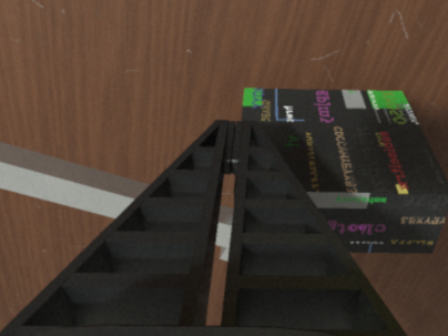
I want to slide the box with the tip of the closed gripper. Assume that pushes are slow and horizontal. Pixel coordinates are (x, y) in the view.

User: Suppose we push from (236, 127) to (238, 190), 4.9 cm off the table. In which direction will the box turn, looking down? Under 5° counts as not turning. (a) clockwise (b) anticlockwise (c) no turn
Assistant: b

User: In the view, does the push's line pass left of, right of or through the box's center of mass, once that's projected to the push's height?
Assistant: Left of it

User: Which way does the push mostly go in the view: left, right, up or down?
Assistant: down
